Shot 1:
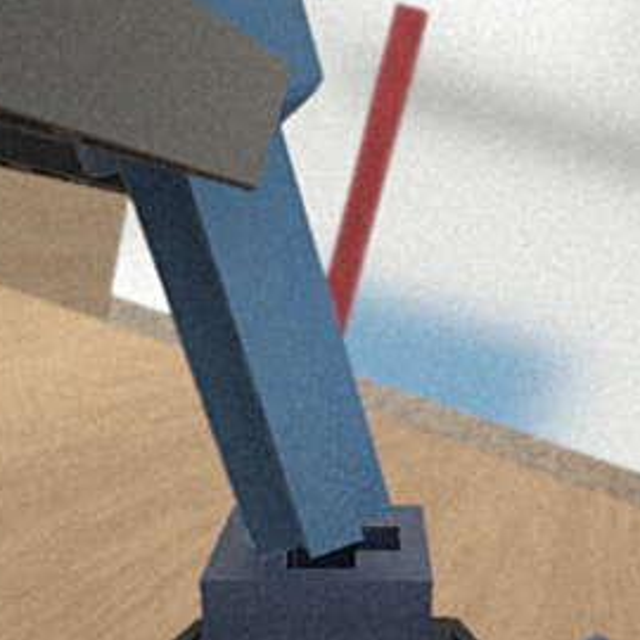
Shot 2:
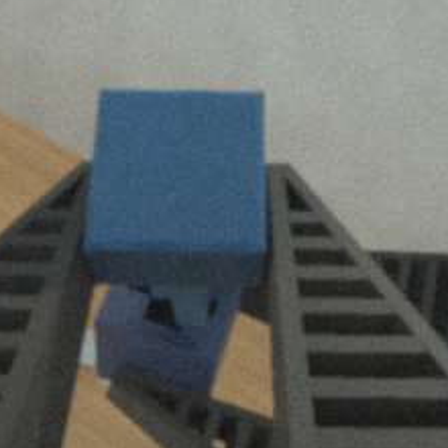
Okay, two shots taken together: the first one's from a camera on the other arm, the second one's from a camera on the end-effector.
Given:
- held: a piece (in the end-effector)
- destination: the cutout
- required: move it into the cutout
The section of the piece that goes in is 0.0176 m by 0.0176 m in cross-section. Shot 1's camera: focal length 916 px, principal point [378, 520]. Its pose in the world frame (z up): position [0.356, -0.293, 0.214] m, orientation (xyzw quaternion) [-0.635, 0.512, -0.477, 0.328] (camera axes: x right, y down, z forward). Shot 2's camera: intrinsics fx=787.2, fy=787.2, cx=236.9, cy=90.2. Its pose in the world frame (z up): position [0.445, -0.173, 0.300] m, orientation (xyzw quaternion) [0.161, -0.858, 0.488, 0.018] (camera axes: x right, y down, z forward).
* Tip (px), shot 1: [321, 529]
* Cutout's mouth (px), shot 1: [322, 538]
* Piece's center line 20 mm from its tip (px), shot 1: [272, 375]
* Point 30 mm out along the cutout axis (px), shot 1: [317, 302]
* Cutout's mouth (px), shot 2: [176, 284]
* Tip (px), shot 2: [194, 283]
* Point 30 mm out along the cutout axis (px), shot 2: [184, 207]
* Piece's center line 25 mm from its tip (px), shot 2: [190, 250]
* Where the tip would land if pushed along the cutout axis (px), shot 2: [193, 289]
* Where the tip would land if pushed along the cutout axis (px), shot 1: [322, 549]
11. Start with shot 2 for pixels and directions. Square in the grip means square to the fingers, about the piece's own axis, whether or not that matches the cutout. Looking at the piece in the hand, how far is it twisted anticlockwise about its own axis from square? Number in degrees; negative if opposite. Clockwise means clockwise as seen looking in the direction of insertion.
0
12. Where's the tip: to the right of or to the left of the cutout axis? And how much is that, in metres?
0.0039 m right
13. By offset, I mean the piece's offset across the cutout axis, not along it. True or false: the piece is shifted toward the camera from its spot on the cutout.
True
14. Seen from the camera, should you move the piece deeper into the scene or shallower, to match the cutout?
Deeper
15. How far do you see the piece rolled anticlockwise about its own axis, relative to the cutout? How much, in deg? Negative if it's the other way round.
17
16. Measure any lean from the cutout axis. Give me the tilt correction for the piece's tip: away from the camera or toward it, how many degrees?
Toward the camera, 15°
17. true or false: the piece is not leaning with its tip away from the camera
false
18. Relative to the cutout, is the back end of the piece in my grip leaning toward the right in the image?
No
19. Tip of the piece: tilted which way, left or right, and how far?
4° to the right
